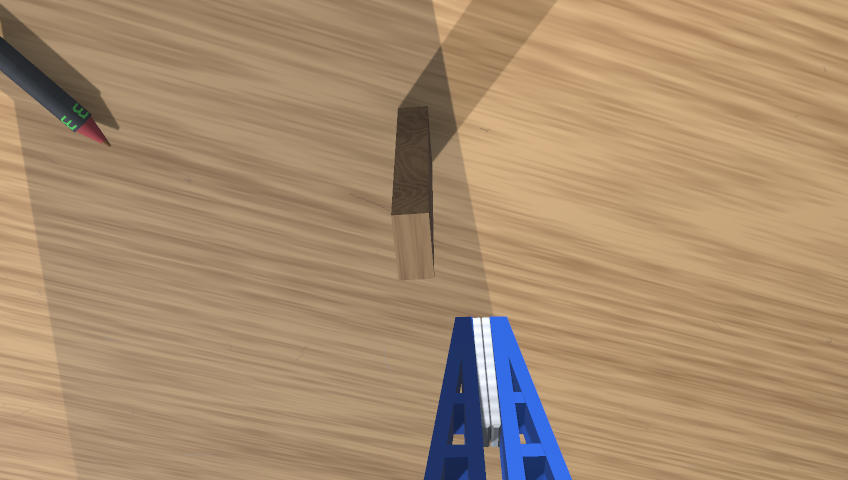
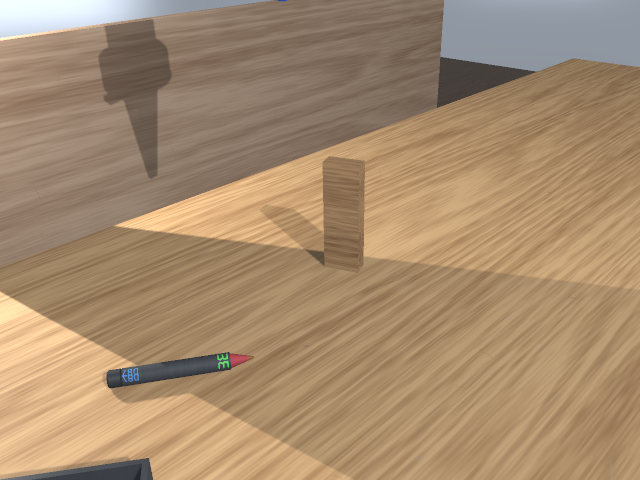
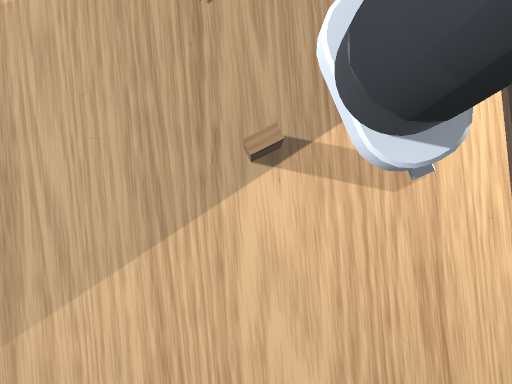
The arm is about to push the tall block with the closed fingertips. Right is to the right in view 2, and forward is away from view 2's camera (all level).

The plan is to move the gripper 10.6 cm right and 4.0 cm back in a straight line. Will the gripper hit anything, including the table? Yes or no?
No
